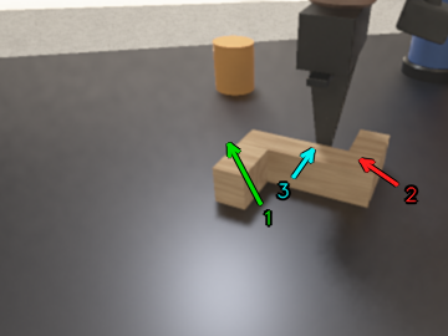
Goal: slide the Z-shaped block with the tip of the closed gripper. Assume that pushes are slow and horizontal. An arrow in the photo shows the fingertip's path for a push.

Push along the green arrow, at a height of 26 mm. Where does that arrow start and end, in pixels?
From (260, 203) to (229, 144)

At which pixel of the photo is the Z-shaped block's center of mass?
(307, 166)

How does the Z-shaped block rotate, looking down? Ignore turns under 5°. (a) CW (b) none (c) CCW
a
